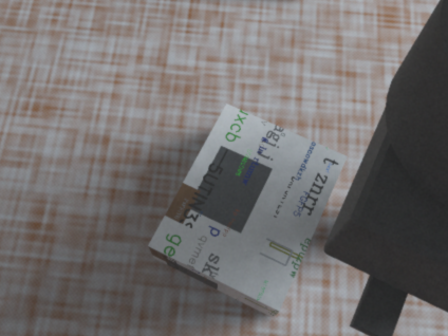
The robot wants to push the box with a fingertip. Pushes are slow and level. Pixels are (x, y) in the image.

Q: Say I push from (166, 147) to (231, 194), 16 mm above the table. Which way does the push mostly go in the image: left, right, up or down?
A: right

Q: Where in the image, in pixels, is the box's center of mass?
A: (249, 208)

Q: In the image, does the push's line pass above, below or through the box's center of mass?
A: Through it

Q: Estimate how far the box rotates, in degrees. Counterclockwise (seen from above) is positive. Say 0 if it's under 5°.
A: 0
